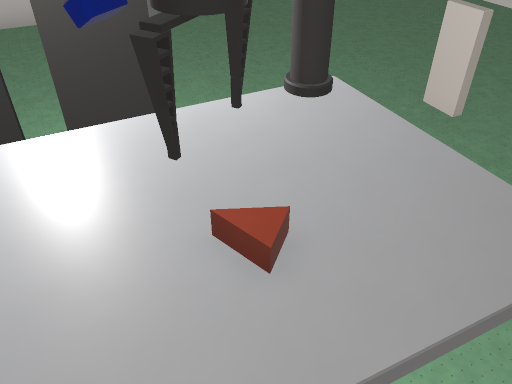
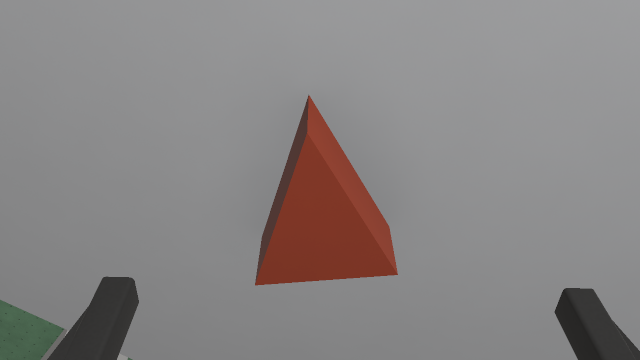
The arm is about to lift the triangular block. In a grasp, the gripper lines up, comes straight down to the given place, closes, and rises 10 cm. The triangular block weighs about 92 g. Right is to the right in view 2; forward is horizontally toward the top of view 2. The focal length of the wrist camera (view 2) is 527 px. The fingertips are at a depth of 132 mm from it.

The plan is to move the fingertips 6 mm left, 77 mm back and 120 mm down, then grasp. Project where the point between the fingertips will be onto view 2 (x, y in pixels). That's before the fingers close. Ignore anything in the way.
(322, 233)

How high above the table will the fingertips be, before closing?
8 mm

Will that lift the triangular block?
Yes.

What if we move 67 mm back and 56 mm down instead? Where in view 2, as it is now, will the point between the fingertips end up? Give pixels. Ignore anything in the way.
(337, 313)
